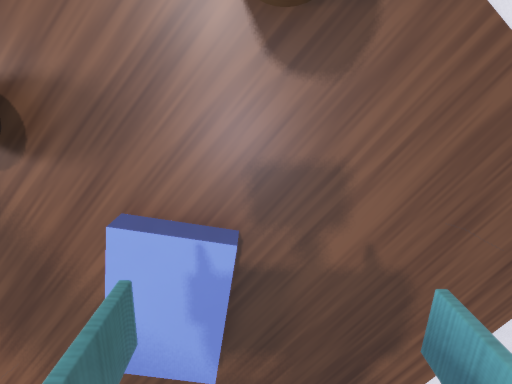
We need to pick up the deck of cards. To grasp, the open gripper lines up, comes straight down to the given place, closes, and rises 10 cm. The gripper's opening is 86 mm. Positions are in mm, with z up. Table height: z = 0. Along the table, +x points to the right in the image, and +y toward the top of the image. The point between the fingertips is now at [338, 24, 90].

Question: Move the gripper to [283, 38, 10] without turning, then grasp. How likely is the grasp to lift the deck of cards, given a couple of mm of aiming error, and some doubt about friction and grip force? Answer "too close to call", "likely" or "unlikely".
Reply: unlikely
